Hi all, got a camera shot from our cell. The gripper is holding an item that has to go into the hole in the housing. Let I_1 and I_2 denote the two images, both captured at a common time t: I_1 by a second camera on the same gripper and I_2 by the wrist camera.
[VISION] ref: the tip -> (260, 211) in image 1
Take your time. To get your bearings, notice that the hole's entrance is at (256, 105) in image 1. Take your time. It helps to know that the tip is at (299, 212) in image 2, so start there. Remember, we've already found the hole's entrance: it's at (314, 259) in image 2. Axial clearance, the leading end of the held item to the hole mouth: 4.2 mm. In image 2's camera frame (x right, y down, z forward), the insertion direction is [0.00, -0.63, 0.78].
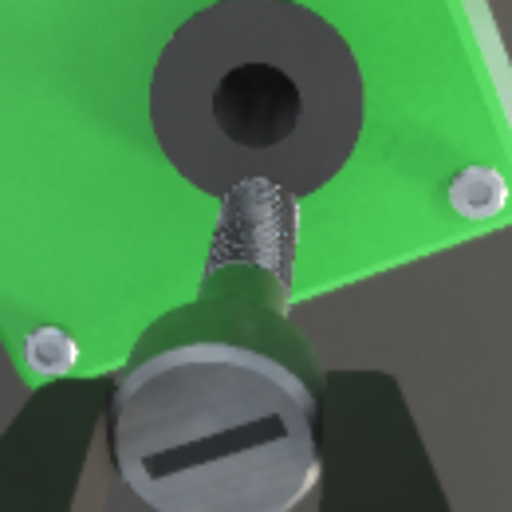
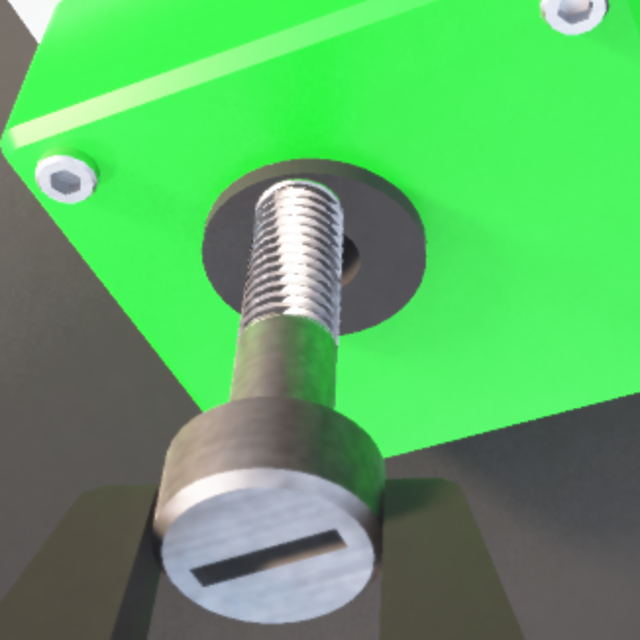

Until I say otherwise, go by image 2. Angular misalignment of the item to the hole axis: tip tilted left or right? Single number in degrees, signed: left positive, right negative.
0
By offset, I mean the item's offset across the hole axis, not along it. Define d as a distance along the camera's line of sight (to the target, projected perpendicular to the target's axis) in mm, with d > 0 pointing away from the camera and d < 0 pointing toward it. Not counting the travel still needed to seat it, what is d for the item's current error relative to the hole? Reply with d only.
-9.5
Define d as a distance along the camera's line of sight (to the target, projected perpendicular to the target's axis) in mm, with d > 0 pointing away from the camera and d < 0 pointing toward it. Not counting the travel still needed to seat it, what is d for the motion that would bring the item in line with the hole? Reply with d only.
9.5
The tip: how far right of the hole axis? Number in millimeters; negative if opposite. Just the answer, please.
-1.7
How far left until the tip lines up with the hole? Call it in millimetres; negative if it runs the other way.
-1.7
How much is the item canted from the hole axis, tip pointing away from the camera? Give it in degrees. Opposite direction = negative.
+4
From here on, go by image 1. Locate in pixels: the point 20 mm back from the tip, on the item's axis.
(239, 318)
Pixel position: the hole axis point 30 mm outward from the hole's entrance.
(223, 219)
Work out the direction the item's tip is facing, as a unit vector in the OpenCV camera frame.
[0.03, -0.33, 0.94]
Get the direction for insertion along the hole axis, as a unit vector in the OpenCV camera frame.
[0.02, -0.26, 0.96]
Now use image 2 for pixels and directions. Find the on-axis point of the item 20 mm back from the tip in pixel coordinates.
(285, 372)
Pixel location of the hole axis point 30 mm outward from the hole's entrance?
(293, 526)
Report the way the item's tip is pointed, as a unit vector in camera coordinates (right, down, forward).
[-0.01, -0.57, 0.82]
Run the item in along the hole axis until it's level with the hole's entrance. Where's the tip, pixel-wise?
(302, 182)
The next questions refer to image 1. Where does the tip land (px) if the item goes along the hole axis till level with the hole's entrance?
(264, 196)
